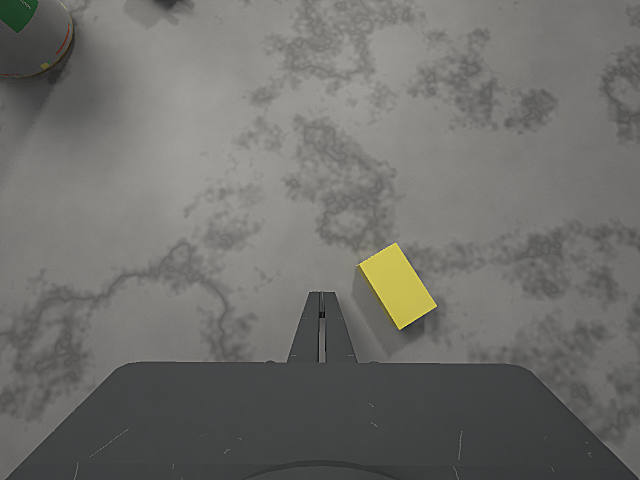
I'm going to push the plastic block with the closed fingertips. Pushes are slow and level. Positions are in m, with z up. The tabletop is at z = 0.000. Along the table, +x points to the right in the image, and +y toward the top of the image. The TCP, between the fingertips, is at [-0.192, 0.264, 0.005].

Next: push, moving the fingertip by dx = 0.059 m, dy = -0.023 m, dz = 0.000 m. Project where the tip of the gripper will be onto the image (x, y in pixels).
[416, 331]

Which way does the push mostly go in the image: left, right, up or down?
right

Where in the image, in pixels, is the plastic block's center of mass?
[393, 284]

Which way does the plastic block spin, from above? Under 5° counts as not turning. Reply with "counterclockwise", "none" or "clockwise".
counterclockwise
